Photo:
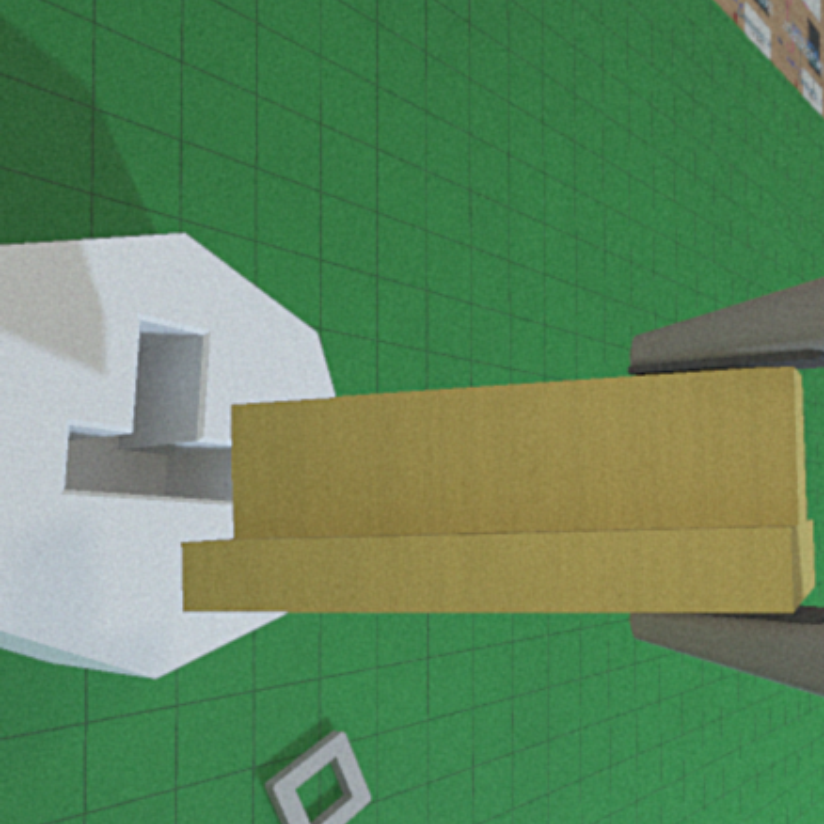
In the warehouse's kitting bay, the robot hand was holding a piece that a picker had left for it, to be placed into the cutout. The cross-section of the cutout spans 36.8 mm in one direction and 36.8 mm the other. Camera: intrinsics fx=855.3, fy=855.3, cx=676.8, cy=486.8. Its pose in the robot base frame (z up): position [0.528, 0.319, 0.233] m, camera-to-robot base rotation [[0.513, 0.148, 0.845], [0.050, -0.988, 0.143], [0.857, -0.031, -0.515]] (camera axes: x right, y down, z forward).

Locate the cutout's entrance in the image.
(169, 410)
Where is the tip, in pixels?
(257, 503)
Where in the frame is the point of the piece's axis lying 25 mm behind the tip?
(376, 499)
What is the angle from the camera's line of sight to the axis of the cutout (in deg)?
29
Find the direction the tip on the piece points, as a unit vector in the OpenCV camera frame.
[-0.97, 0.03, 0.24]
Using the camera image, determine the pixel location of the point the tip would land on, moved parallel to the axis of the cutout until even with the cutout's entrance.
(146, 507)
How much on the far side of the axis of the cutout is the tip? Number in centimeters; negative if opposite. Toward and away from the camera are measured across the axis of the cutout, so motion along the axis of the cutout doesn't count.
-0.8
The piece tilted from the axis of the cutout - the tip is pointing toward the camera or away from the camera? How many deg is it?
17 degrees toward
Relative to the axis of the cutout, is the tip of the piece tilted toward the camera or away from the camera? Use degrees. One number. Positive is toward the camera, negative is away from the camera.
17
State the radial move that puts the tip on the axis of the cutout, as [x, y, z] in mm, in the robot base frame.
[2.0, 21.1, 0.0]
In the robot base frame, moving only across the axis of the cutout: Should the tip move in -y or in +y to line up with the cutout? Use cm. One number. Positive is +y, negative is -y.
2.1
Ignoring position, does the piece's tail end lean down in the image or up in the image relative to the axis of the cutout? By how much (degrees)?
2 degrees down
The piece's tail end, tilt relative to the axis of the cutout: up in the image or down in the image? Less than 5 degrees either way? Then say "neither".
neither
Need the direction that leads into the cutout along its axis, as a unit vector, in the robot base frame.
[0.00, 0.00, -1.00]
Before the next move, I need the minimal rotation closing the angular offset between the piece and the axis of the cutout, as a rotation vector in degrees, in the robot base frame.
[3, -17, 0]
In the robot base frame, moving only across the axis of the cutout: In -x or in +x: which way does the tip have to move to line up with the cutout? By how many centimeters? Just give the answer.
0.2 cm +x
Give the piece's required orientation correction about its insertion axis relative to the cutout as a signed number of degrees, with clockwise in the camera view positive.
5°
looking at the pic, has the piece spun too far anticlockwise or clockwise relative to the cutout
anticlockwise
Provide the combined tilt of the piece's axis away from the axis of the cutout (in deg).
17
